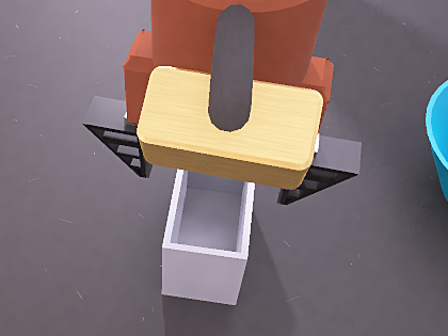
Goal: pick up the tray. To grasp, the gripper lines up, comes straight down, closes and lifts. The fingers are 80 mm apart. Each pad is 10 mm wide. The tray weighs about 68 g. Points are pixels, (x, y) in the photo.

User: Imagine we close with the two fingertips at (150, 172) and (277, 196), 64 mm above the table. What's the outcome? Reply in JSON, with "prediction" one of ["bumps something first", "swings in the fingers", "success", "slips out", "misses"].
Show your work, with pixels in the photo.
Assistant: Way in: clear.
Between the pads: nothing. They close 5 mm short of it.
Answer: {"prediction": "misses"}
